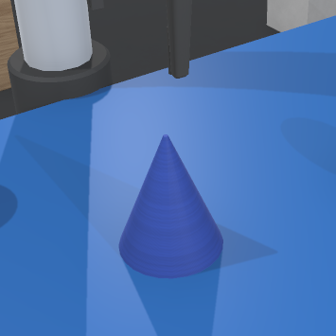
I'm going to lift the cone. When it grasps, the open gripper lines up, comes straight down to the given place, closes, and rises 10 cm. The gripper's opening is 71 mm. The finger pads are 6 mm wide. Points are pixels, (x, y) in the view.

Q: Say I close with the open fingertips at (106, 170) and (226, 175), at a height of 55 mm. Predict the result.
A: It's held firmly, and lifts cleanly.
